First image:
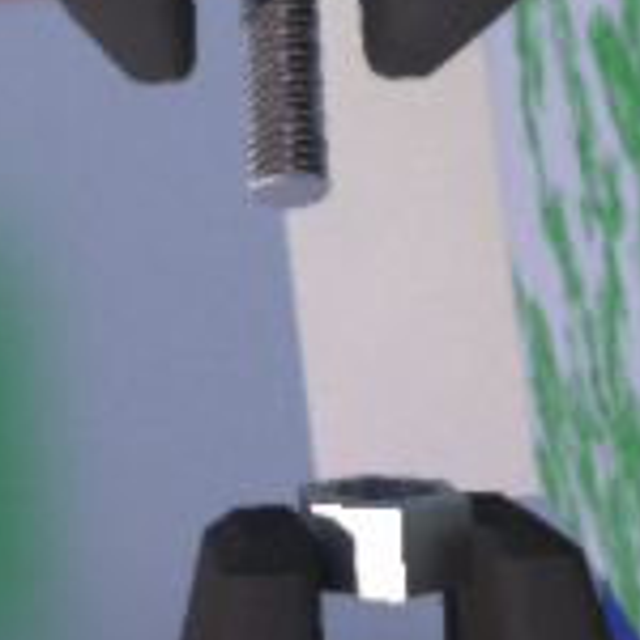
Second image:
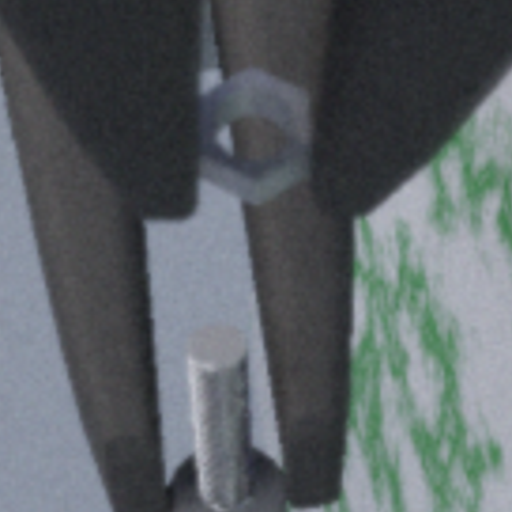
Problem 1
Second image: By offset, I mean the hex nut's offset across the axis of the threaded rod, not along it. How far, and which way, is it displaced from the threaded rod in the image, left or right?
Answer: 4.4 mm right
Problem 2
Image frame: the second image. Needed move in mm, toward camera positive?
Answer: 3.7 mm
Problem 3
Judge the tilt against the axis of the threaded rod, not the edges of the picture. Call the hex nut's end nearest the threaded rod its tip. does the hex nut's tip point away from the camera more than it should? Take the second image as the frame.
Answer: yes
